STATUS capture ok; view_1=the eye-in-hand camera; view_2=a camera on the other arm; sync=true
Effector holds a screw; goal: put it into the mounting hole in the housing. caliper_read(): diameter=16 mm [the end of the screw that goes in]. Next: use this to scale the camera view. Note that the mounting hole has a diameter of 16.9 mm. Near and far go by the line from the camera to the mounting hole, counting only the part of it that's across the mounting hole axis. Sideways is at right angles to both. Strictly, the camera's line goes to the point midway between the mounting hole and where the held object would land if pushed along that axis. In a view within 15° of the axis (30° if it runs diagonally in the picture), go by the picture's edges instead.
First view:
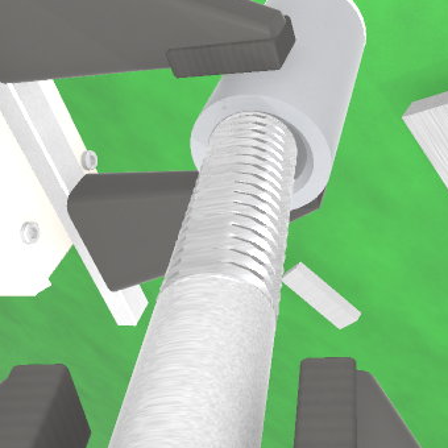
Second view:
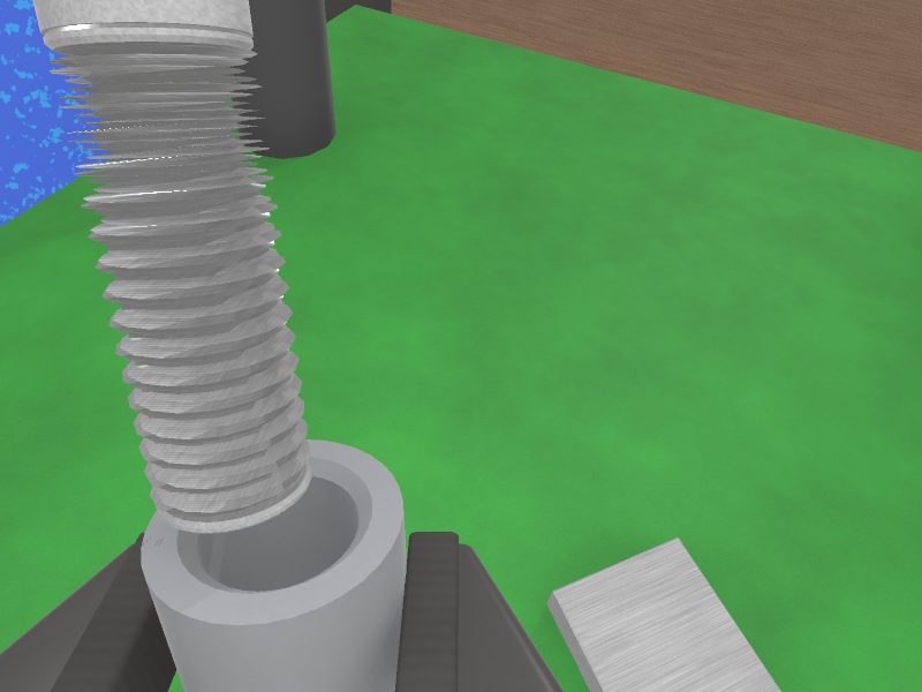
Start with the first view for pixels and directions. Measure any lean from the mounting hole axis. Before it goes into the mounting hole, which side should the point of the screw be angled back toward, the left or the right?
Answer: It should be angled back toward the right.

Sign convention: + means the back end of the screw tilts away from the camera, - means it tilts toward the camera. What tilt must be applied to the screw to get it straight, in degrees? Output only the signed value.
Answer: +6

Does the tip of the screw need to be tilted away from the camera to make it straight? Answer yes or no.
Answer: no

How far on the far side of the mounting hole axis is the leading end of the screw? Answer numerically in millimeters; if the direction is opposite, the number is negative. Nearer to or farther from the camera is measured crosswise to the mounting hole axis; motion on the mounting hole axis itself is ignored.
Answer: -3.7

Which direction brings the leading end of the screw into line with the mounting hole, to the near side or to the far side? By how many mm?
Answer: far side, 3.7 mm

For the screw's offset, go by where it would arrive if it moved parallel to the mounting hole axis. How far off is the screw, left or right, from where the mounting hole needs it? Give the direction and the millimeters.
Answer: 1.7 mm left

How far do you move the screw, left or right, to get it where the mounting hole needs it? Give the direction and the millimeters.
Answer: 1.7 mm right

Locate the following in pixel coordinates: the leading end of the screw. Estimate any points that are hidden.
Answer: (254, 148)

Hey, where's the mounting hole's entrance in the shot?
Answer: (260, 156)

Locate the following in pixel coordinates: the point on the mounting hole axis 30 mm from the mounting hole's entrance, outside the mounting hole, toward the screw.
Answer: (213, 270)

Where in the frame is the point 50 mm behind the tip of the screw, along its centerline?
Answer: (205, 365)

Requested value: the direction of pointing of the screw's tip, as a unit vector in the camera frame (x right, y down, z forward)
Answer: [-0.02, -0.55, 0.84]

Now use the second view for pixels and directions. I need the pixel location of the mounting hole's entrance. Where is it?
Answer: (277, 515)

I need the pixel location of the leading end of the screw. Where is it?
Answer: (237, 490)

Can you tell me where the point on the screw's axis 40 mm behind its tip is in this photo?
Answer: (160, 75)

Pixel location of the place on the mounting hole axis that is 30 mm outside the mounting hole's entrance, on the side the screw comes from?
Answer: (227, 247)

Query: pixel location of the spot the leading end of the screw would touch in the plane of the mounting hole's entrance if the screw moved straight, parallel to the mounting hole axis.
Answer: (242, 511)

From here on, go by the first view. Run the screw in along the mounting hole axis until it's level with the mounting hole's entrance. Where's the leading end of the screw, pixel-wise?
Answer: (258, 138)

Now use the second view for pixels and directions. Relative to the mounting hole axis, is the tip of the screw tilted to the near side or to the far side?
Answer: near side
